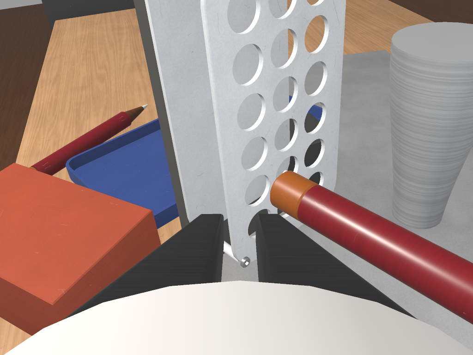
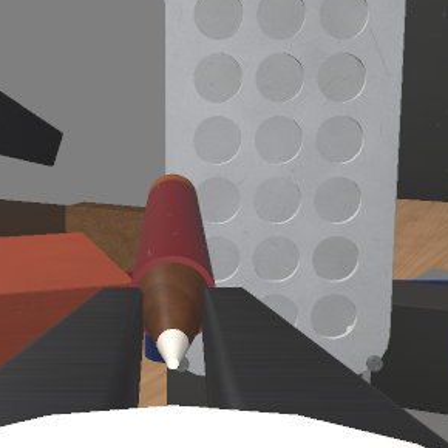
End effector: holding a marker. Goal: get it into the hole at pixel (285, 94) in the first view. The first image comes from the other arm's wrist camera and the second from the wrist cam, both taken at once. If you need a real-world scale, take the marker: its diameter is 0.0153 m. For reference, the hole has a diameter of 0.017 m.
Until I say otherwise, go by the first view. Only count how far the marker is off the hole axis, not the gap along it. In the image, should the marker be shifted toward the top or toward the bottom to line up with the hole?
Toward the top
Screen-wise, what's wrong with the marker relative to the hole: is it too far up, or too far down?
It's too far down on the screen.
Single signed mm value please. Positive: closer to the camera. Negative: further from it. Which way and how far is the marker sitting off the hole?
18.4
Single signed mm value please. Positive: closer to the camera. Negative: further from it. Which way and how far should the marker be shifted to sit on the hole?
-18.4
